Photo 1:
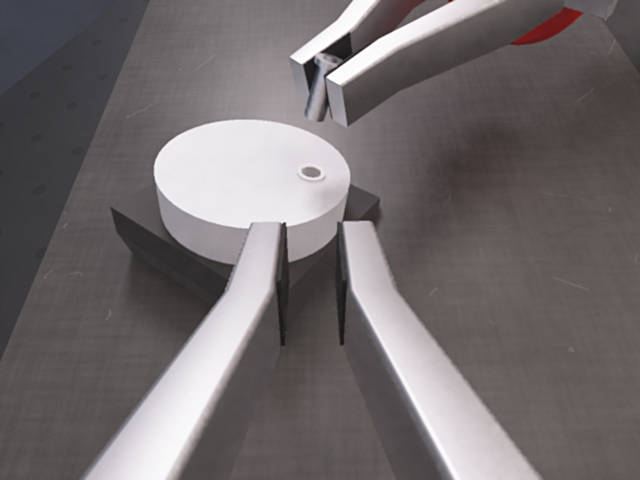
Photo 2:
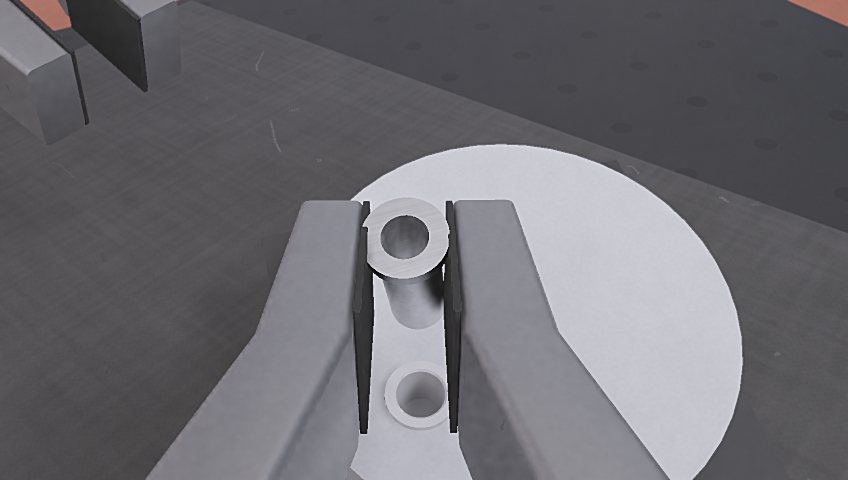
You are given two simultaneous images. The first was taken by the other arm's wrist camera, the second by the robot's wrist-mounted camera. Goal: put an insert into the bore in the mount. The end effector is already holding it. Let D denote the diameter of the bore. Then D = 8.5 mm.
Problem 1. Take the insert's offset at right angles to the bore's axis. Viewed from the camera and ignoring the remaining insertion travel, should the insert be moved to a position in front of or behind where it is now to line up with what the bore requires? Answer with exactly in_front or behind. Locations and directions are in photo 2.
in_front
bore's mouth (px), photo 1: (311, 171)
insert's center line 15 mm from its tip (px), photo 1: (325, 78)
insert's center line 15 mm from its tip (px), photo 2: (409, 260)
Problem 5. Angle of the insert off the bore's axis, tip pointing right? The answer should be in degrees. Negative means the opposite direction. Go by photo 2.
4.4
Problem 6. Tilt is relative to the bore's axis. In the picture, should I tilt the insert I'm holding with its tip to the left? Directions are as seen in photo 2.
Yes
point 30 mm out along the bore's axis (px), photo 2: (421, 305)
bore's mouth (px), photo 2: (420, 393)
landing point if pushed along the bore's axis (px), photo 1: (307, 173)
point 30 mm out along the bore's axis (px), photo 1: (319, 105)
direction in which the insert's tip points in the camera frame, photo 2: [0.07, 0.44, 0.89]
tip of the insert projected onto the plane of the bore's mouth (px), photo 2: (418, 378)
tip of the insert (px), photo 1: (314, 116)
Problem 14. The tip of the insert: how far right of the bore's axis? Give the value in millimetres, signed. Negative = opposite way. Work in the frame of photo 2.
0
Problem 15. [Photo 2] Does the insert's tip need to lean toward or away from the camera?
It needs to lean toward the camera.
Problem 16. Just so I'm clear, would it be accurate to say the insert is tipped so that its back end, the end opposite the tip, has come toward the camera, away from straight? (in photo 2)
Yes
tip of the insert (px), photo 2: (418, 302)
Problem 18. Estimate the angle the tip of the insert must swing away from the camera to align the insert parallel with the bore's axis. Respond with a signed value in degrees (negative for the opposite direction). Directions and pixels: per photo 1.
2.8
